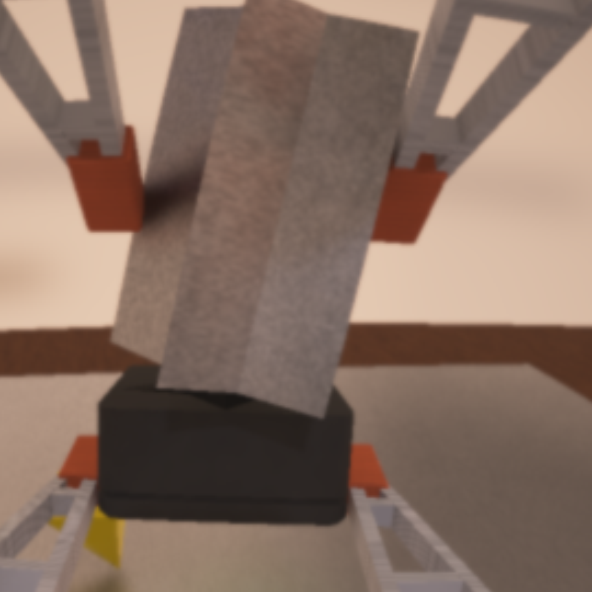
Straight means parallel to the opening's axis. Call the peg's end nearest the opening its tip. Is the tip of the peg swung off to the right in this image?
No.
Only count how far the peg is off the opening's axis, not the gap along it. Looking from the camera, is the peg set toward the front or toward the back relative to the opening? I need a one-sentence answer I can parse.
It is set toward the front.
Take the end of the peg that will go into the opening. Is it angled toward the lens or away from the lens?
Away from the lens
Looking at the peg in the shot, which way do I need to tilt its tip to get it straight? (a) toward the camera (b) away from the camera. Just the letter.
a
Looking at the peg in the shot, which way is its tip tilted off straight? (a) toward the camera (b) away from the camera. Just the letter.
b
